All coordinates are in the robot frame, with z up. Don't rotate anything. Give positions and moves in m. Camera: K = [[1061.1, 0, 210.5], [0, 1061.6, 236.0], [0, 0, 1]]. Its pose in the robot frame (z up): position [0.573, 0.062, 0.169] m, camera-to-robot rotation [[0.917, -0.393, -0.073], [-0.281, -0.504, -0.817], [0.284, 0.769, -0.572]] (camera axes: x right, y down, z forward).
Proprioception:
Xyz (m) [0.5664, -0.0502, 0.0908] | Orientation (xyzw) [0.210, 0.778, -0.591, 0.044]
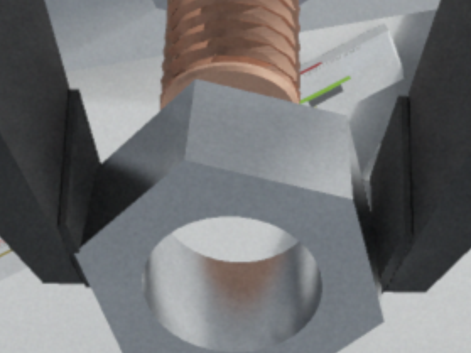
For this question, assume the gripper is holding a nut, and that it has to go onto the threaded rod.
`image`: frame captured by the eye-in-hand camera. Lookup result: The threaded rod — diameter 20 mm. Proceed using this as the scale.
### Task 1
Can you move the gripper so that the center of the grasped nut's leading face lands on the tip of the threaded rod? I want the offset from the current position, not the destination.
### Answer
[0.0033, -0.0033, -0.0167]

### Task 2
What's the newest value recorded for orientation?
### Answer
[0.210, 0.778, -0.591, 0.044]
